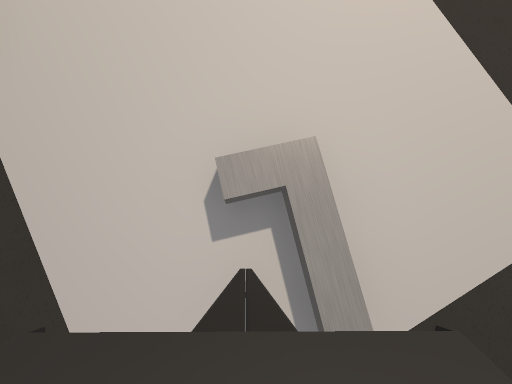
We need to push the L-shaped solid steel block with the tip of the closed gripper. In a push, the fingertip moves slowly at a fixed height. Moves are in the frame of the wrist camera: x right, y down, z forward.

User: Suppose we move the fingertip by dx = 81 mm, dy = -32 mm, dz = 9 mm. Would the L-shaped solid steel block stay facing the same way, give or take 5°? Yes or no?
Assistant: No

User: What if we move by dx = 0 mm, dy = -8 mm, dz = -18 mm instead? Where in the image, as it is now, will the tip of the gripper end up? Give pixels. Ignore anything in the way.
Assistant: (244, 266)

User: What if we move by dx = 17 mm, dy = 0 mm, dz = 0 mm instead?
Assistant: (276, 272)

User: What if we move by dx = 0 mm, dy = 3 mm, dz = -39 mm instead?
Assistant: (242, 309)
